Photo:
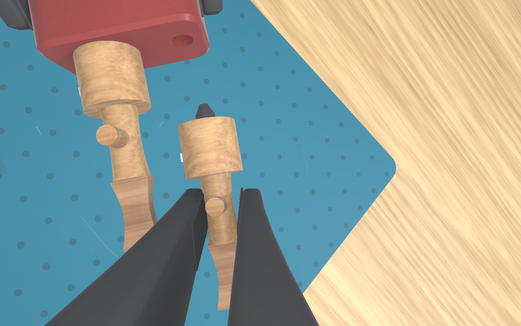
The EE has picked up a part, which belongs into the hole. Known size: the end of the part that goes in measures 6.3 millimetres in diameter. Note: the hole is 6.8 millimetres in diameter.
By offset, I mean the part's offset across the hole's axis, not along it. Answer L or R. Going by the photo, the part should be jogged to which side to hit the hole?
L
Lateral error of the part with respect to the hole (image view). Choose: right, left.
Right
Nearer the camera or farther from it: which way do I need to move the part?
Nearer the camera.
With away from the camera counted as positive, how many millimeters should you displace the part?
-7 mm
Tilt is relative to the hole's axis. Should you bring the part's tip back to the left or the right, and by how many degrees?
The left, 3°
